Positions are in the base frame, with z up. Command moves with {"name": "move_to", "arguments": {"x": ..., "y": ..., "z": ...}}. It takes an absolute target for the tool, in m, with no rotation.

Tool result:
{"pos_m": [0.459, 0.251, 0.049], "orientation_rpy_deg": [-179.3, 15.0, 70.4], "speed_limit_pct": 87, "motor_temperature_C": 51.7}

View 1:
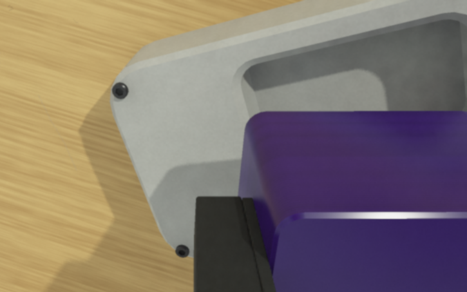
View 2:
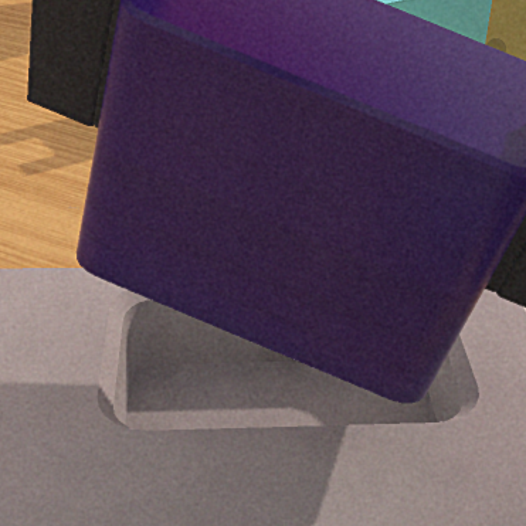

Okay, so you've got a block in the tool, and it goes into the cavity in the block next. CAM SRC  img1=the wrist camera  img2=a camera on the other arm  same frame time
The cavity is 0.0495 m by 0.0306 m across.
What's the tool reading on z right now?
0.049
